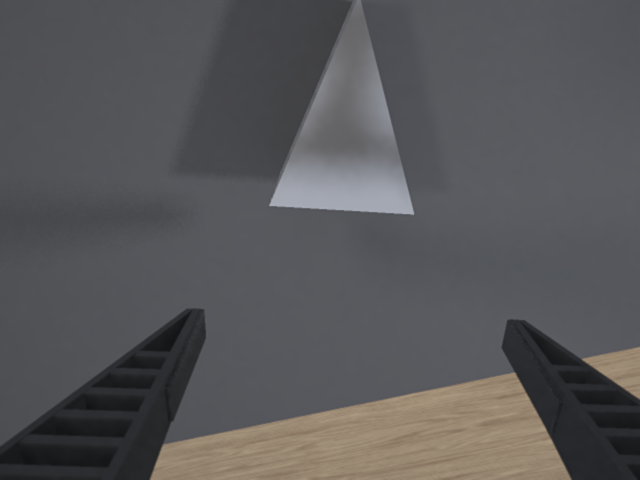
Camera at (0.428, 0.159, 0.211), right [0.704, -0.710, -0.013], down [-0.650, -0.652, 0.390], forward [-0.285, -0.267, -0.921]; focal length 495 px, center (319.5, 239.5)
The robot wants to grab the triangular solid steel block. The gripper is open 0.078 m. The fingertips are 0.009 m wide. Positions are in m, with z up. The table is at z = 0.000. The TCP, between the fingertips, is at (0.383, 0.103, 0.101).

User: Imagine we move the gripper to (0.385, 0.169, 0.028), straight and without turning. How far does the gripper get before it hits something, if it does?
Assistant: About 0.080 m

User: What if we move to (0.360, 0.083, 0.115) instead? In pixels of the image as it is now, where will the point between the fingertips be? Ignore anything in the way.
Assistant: (346, 457)

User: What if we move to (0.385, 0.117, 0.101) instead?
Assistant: (324, 289)
